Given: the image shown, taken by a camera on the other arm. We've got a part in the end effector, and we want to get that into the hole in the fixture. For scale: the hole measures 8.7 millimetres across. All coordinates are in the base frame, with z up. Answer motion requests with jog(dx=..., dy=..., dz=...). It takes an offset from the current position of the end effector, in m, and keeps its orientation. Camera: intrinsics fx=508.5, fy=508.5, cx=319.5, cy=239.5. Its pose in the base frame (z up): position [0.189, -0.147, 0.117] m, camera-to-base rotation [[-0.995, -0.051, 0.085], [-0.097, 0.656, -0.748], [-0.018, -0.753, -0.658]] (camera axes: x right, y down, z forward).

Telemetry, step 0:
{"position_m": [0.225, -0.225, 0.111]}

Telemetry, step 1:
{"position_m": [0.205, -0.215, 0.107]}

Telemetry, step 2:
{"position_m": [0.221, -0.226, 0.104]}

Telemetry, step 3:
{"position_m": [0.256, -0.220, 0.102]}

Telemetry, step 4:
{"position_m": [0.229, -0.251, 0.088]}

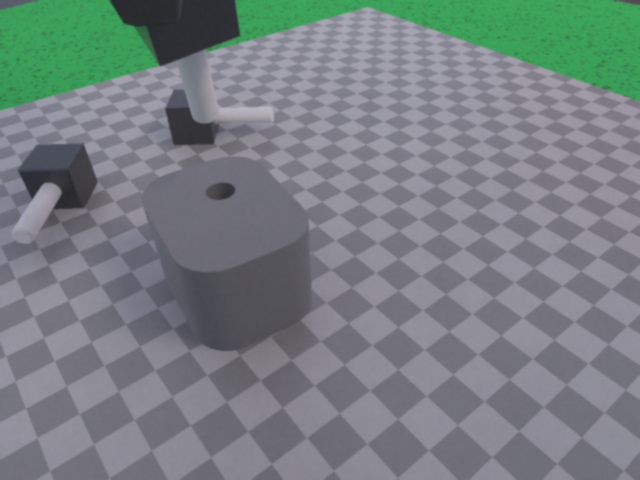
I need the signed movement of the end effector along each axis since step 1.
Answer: [0.024, -0.036, -0.019]
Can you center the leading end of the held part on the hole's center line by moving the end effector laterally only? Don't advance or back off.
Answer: jog(dx=0.000, dy=0.000, dz=0.000)
